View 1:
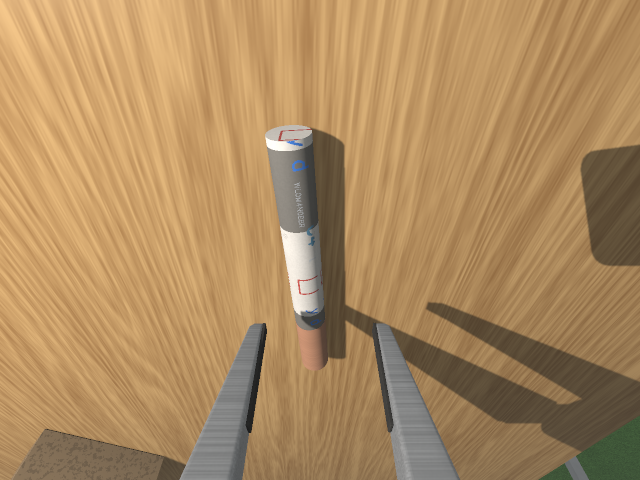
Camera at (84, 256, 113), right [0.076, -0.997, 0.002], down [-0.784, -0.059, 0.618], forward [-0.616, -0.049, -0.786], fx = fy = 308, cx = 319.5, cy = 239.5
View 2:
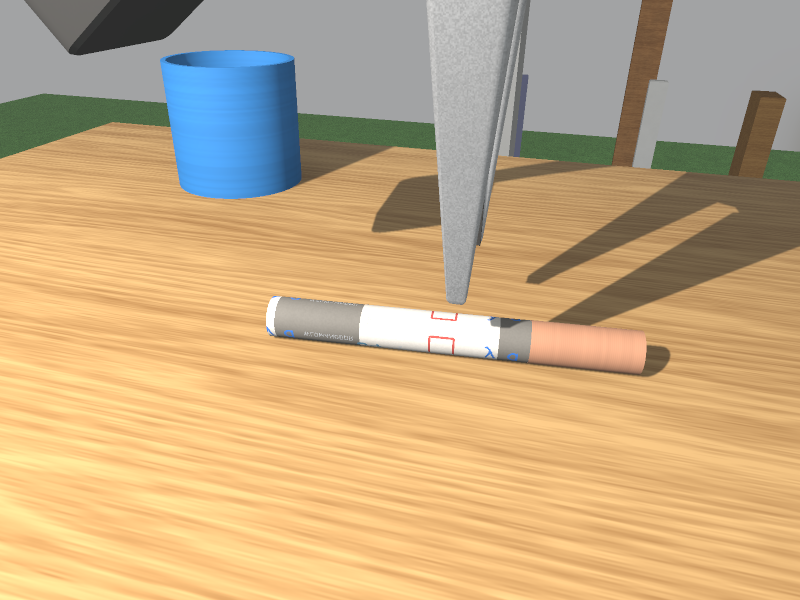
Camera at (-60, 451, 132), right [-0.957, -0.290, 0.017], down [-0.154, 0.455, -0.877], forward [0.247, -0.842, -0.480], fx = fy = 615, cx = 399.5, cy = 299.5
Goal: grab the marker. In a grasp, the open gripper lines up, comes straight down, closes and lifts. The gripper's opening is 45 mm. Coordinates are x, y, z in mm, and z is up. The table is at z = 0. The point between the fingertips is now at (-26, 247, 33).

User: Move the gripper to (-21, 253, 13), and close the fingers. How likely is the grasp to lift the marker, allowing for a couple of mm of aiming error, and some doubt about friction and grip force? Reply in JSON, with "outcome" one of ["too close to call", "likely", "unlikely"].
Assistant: {"outcome": "too close to call"}

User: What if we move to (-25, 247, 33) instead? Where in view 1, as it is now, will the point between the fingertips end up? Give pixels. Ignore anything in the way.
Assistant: (319, 325)

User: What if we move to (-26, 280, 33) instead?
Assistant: (242, 323)

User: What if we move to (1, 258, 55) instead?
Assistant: (292, 331)

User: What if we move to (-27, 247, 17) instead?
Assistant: (319, 300)

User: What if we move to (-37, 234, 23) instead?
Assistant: (346, 324)

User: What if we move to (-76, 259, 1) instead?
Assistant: (293, 331)
